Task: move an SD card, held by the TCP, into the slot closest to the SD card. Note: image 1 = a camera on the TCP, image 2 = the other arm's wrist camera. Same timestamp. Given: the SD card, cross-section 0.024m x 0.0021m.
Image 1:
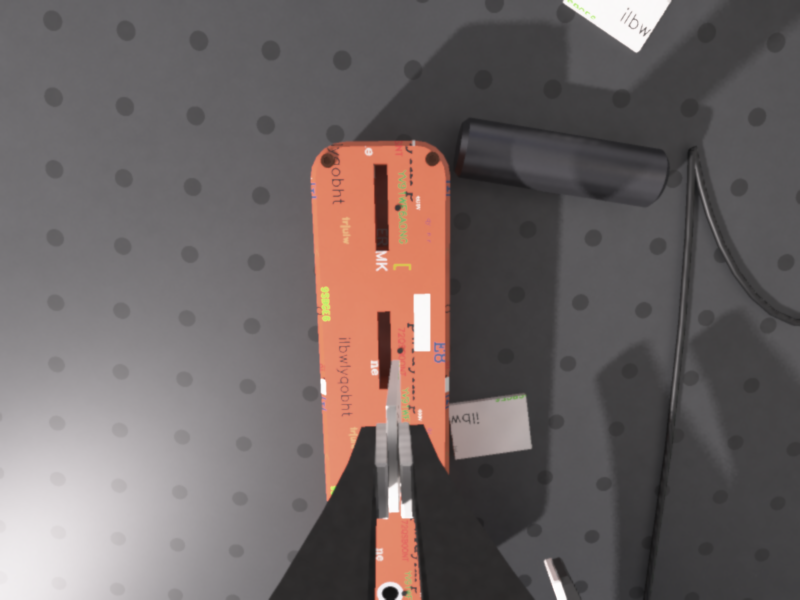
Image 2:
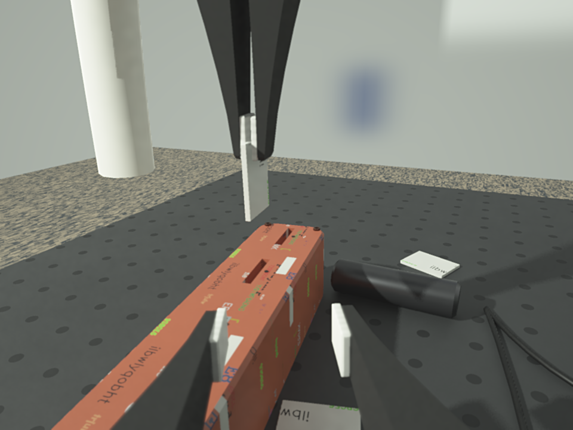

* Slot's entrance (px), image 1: [384, 350]
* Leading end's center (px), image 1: [397, 403]
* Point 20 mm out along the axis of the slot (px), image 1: [383, 371]
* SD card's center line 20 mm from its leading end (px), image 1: [394, 435]
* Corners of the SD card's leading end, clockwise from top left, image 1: [391, 360], [399, 359], [402, 445], [394, 445]
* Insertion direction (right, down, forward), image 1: [-0.01, -0.21, 0.98]
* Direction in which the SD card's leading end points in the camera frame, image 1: [0.02, -0.19, 0.98]
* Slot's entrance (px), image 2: [256, 270]
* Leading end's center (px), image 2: [258, 213]
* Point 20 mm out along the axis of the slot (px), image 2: [255, 231]
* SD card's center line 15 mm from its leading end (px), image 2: [256, 179]
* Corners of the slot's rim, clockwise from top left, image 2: [262, 258], [270, 259], [250, 283], [241, 282]
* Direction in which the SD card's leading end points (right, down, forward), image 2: [0.04, 0.95, 0.30]
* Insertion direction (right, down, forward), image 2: [0.02, 0.94, 0.33]
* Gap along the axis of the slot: 3.12 cm
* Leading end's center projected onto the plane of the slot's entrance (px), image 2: [260, 276]
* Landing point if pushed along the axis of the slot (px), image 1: [397, 365]
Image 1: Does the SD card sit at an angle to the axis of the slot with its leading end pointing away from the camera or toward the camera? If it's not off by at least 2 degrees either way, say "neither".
neither
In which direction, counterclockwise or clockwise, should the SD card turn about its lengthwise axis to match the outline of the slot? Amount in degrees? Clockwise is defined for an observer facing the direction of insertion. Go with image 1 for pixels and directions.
1 degree clockwise
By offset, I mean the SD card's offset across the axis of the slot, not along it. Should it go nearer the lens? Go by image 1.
Yes
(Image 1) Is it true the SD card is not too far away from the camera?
No
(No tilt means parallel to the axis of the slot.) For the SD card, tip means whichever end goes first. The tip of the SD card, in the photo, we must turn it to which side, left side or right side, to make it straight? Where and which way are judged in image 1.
left
